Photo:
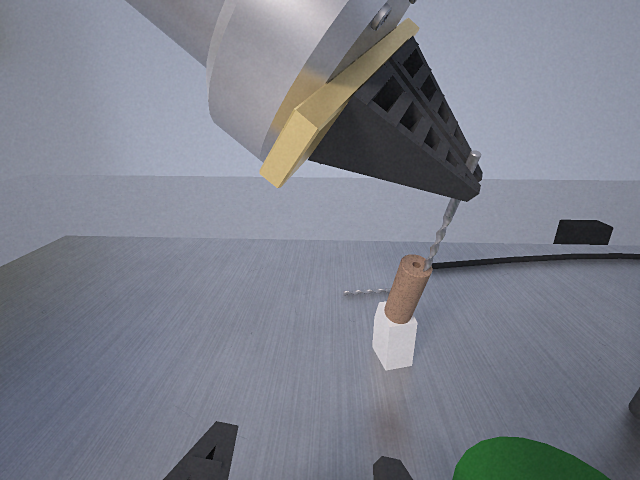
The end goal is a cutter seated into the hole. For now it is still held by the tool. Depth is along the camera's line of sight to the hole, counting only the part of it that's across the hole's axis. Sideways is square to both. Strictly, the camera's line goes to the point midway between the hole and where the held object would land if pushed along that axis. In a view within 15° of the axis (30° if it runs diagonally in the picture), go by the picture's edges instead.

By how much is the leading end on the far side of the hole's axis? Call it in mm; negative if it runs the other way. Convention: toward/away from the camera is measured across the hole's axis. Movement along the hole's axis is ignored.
-0.9
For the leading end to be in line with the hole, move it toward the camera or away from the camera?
Away
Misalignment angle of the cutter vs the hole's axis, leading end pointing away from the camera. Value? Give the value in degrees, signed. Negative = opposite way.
4
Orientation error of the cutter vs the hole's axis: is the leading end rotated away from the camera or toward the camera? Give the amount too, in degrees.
Away, 4°
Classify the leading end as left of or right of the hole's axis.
Right
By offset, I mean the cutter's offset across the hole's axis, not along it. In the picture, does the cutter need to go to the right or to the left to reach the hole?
It needs to go to the left.
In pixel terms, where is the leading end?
[425, 269]
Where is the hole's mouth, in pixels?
[416, 264]
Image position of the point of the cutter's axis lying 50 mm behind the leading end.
[473, 158]
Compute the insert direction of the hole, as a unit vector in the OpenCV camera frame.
[-0.08, 0.75, 0.65]
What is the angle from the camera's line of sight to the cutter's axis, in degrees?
44°
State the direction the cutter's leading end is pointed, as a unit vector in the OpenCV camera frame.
[-0.05, 0.71, 0.70]
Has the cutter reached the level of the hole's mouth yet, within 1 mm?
Yes
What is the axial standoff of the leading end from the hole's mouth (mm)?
0.3 mm
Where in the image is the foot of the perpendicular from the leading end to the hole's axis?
[416, 264]
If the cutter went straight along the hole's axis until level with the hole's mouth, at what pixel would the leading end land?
[424, 269]
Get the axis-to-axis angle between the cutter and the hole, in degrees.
4°
